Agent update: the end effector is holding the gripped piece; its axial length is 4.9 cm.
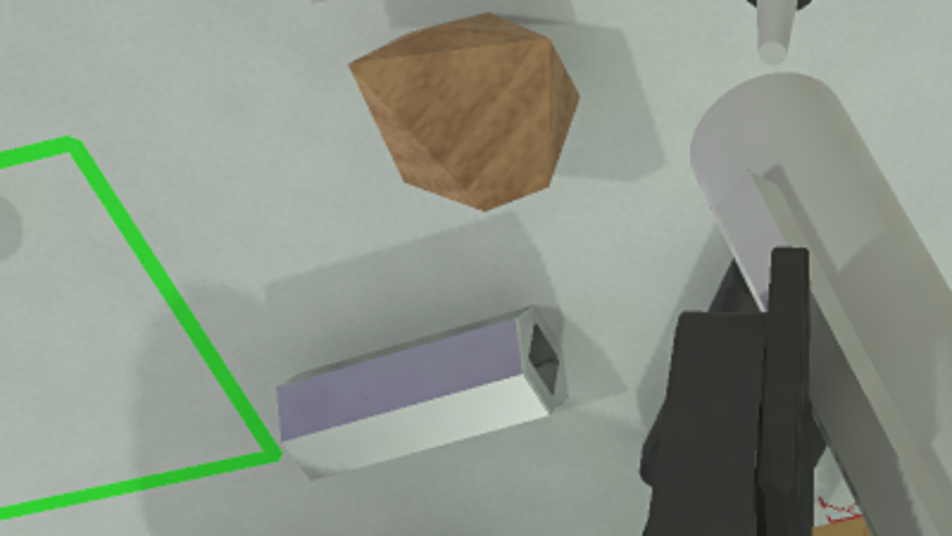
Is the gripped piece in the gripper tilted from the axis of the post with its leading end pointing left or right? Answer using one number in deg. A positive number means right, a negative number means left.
-20.9
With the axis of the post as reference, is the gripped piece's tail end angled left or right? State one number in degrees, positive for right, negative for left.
20.9
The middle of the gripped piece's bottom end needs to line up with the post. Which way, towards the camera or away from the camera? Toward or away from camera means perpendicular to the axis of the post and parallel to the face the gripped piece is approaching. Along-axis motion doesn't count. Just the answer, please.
Towards
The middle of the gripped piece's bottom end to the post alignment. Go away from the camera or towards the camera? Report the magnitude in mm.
Towards, 1.9 mm
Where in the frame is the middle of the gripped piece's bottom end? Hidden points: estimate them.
[767, 138]
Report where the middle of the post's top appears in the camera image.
[772, 53]
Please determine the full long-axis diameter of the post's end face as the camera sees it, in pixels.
29 px
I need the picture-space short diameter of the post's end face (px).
23 px
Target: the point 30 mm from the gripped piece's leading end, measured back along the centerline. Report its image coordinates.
[932, 444]
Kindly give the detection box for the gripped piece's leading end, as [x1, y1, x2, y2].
[688, 69, 844, 203]
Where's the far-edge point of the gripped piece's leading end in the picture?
[762, 202]
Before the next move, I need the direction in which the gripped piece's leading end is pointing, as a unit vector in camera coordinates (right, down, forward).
[-0.36, -0.63, 0.69]
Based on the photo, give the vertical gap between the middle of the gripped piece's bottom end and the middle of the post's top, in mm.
6.7 mm
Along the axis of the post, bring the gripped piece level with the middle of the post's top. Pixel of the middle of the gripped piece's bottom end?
[771, 77]
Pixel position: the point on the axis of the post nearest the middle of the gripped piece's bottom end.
[767, 114]
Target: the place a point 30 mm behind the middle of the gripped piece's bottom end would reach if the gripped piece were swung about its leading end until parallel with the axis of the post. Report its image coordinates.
[741, 464]
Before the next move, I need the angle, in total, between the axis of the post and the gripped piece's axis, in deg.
20.9°
